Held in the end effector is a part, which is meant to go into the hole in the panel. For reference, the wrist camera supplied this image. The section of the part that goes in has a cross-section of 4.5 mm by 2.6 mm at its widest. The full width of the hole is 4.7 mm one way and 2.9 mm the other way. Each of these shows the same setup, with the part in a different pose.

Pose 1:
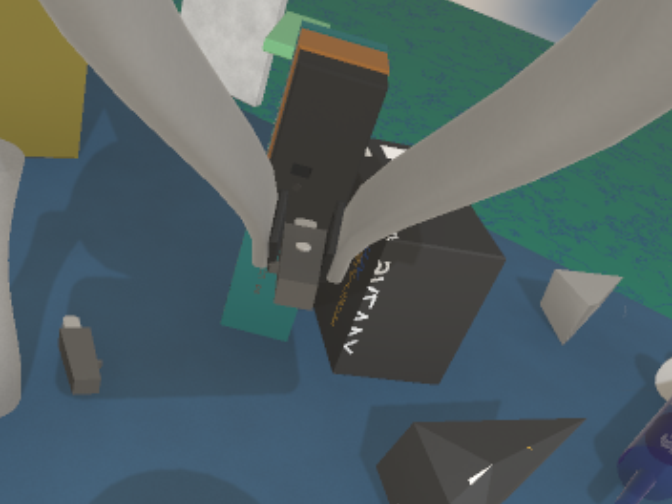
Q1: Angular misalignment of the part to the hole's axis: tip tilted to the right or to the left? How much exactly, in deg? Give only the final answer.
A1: right, 1°
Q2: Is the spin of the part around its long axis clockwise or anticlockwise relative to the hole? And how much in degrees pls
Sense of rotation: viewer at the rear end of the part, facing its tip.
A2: anticlockwise, 6°
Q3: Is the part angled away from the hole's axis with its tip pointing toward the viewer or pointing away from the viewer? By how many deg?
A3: away, 2°
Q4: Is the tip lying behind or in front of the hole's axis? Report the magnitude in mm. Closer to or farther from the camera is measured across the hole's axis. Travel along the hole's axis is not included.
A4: 0 mm
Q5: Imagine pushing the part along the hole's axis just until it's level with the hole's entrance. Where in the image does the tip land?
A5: [310, 170]

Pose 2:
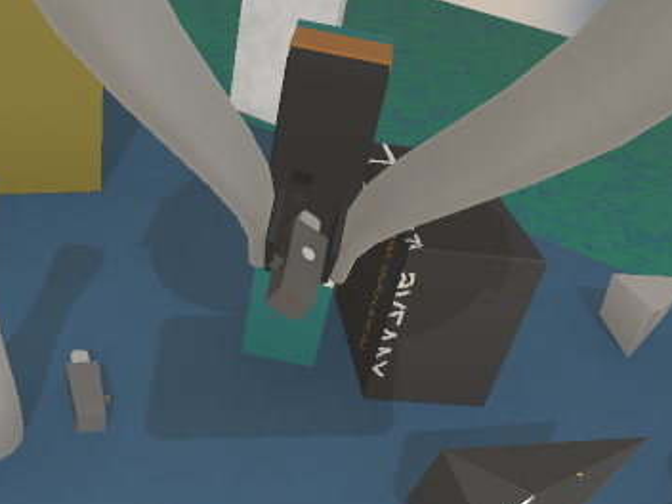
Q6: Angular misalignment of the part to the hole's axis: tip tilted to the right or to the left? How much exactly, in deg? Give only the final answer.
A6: right, 1°
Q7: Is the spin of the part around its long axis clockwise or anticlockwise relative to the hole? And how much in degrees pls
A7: clockwise, 26°
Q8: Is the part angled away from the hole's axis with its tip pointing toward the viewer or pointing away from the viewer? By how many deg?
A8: toward, 7°
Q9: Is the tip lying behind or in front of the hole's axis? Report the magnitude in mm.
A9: behind, 3 mm
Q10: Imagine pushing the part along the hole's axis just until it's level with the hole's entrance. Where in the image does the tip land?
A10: [313, 194]

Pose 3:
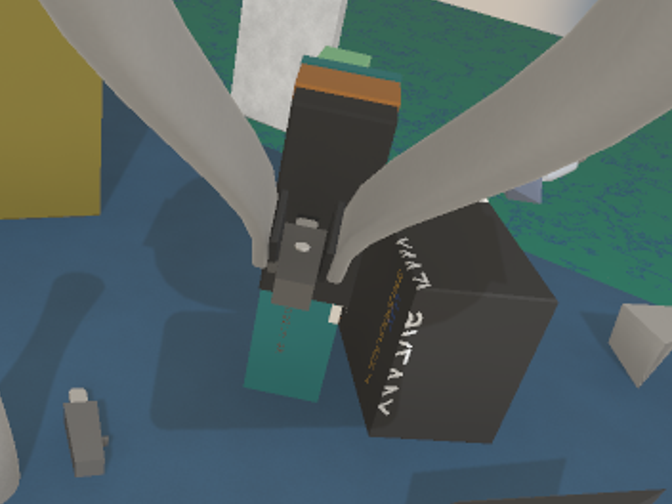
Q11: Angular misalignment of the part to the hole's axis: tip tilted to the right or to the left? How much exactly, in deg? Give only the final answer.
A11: 0°
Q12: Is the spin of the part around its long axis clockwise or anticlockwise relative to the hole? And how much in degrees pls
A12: 0°
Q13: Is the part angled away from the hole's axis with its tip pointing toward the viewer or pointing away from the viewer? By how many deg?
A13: 0°
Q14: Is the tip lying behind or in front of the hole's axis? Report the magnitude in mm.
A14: 0 mm
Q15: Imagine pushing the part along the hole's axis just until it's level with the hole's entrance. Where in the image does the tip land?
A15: [307, 221]
